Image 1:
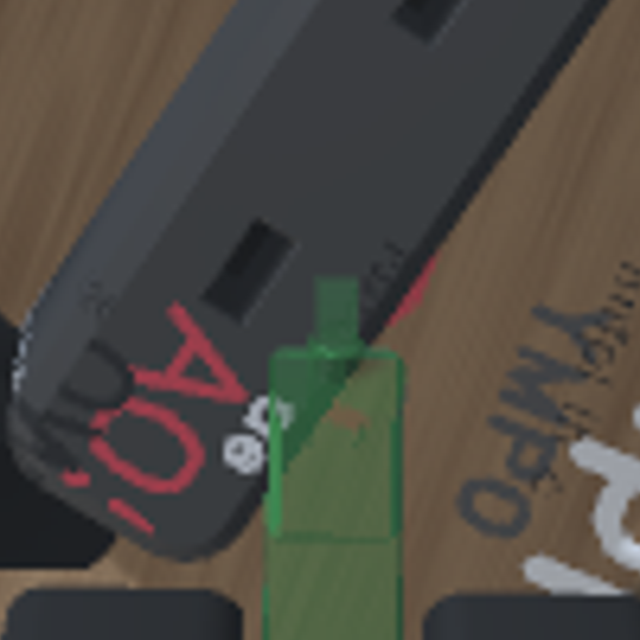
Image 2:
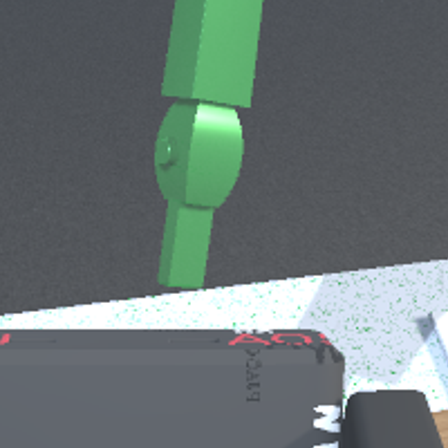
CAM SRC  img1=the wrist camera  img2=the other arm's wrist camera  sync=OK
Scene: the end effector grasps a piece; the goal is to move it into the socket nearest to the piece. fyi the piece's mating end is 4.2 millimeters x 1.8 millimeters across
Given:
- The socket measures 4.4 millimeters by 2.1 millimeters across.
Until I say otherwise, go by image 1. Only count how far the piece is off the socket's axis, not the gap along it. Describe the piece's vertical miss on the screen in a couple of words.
Too far down
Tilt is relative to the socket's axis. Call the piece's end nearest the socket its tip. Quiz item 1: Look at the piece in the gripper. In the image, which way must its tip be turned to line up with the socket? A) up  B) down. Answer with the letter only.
B
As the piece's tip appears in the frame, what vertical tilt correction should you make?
Tip tilted down
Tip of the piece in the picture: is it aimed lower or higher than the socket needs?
higher
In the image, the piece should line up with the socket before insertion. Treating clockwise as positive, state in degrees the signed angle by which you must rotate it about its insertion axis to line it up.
+33°
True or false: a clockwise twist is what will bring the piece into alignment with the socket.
True
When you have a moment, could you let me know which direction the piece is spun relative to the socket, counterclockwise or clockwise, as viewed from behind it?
Counterclockwise
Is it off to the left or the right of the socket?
right
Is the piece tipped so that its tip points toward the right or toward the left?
Its tip points toward the right.
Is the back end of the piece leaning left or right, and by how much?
Left, 3°
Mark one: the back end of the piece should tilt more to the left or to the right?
right
